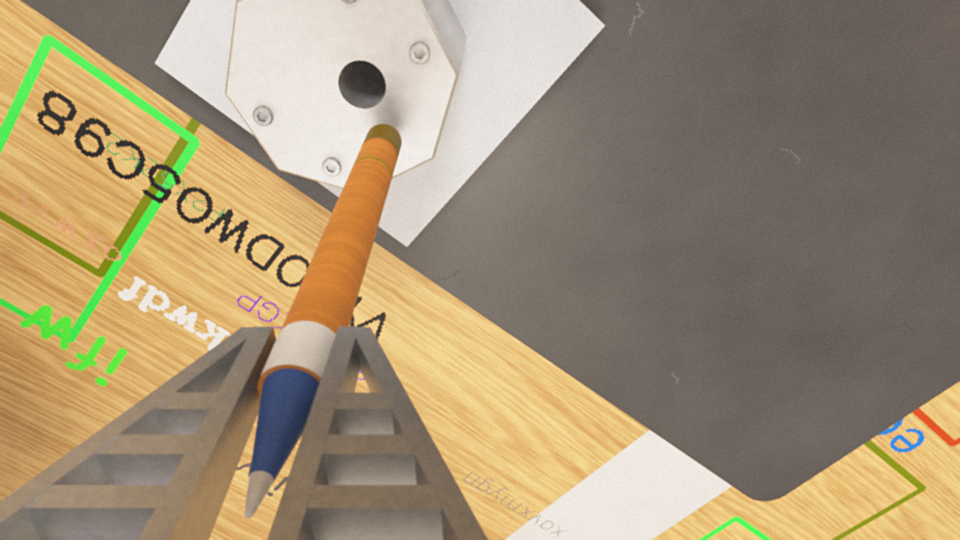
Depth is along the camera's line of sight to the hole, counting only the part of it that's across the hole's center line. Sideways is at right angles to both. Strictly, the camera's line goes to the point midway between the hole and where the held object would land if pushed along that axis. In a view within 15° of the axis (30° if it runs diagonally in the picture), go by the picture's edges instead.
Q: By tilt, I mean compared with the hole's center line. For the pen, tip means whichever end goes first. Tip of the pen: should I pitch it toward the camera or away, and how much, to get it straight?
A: Away, 2°
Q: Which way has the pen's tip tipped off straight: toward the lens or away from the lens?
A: Toward the lens, by 2°.
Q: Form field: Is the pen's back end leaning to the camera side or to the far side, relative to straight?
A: The back end leans 2° to the far side.
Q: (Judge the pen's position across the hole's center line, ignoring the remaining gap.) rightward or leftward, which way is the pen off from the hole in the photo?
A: rightward
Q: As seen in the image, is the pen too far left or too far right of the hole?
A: Too far right
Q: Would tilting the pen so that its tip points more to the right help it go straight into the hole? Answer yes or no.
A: yes
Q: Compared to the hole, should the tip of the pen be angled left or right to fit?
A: Right.
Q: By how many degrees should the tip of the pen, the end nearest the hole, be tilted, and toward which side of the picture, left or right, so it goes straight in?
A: 2° to the right
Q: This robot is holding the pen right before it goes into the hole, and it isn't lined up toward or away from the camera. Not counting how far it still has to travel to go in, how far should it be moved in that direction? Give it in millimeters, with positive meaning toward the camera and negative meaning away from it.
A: +6.0 mm
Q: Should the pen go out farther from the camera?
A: No
